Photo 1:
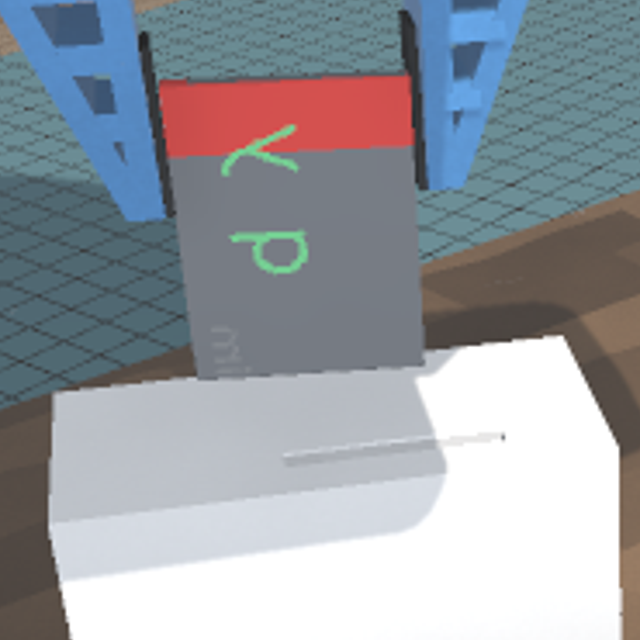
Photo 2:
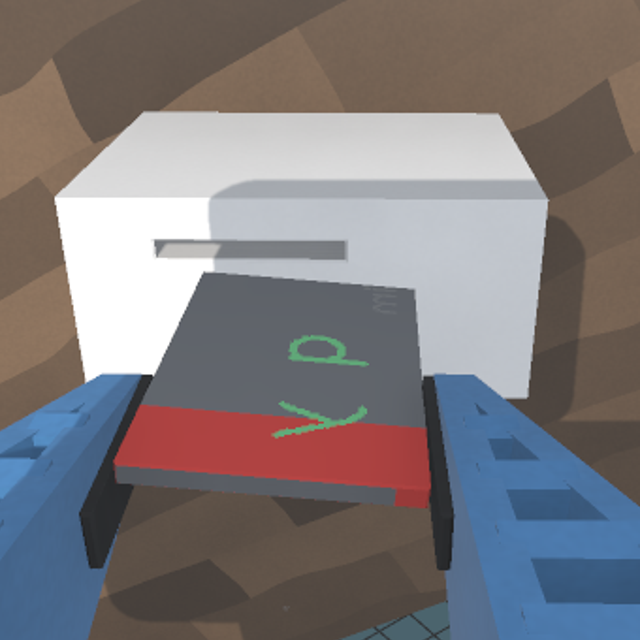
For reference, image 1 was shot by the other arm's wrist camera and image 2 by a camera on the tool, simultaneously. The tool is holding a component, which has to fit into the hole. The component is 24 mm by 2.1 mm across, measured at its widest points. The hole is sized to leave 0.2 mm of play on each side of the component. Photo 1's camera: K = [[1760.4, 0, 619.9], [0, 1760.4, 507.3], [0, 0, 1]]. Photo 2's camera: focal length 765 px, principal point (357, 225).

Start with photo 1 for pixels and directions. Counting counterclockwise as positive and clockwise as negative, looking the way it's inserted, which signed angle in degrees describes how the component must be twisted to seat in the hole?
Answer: 5°
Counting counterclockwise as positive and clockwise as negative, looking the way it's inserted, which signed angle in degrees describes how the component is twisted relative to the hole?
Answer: -5°
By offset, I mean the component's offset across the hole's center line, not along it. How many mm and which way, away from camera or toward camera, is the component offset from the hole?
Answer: 1.3 mm toward the camera.
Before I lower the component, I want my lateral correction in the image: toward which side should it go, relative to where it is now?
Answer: The right.
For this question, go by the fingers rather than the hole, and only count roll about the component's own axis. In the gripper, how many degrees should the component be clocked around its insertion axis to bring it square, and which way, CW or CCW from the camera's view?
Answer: 5° CCW
